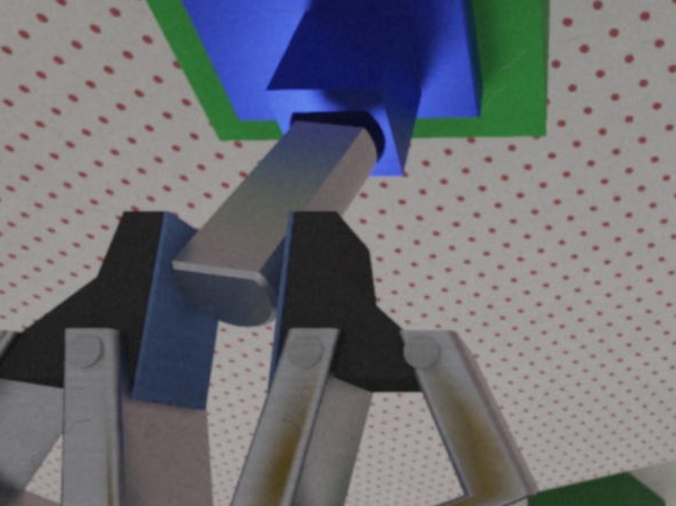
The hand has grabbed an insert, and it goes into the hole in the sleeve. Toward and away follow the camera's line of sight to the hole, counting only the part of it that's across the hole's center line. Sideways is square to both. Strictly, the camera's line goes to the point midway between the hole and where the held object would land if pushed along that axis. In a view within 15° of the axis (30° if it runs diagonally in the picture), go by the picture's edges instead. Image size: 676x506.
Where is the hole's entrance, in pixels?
(338,136)
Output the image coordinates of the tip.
(336,143)
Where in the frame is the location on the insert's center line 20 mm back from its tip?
(287,208)
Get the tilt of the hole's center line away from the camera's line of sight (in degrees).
42
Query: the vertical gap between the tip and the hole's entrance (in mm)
8.2
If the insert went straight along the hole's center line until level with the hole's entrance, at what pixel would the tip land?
(346,116)
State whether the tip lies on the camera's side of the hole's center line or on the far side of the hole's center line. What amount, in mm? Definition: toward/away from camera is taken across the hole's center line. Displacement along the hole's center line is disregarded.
5.4 mm to the camera's side
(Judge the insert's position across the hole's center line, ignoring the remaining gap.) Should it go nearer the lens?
No
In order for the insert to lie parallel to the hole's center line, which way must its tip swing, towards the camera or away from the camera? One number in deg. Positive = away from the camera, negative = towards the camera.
-1
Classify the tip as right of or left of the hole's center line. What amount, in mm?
0.2 mm right
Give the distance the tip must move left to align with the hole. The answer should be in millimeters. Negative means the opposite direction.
0.2
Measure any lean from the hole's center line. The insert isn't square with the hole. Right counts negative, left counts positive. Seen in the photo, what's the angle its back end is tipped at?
11°
